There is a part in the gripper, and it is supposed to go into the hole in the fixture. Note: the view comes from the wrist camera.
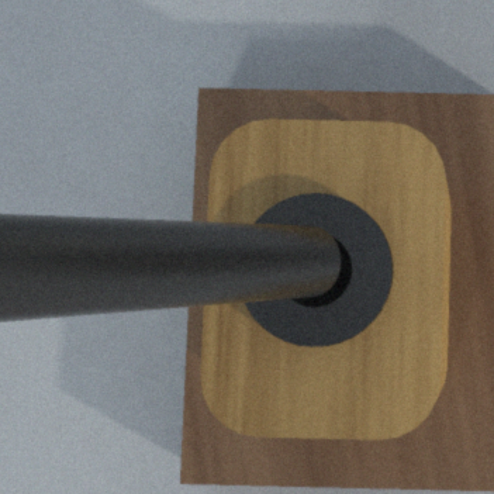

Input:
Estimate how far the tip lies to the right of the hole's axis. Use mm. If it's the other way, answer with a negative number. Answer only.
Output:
0.7
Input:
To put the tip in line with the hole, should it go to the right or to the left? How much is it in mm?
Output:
Left, 0.7 mm
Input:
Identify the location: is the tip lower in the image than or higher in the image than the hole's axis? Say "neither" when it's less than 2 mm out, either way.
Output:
neither
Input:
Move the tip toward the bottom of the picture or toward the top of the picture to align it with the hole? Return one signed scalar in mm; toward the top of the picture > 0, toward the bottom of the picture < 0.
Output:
-0.7
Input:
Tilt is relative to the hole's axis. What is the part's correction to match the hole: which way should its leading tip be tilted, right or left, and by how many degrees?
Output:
Left, 21.9 degrees
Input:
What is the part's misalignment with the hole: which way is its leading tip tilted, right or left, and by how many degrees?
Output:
Right, 21.9 degrees
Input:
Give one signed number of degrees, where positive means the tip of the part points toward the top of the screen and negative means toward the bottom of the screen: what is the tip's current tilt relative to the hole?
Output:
3.5
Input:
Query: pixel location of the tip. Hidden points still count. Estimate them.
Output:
(309, 261)
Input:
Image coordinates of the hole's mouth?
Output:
(314, 269)
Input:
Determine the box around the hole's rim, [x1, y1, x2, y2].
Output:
[277, 232, 352, 307]
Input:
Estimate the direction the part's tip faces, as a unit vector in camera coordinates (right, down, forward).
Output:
[0.37, 0.02, 0.93]
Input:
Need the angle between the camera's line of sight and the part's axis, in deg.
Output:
30.6°
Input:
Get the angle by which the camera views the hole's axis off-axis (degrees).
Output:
8.8°
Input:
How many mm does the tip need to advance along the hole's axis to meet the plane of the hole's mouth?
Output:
Hard to tell when looking along the axis: about 5 to 23 mm. A side view would help.
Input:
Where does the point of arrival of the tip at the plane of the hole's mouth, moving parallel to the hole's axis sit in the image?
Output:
(319, 265)
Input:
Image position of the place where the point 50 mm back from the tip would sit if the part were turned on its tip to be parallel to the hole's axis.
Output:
(231, 233)
